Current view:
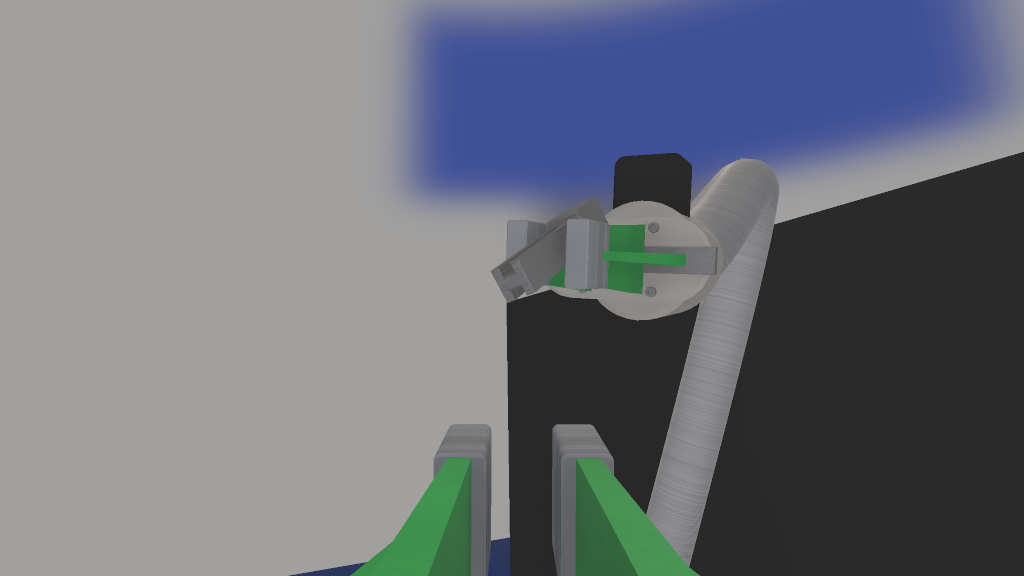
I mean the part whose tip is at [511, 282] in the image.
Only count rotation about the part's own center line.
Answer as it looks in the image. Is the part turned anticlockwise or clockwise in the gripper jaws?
anticlockwise
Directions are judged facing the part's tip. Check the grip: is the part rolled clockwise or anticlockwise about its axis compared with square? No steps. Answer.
anticlockwise
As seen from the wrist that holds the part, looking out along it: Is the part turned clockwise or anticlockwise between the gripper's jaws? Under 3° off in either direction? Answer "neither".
clockwise
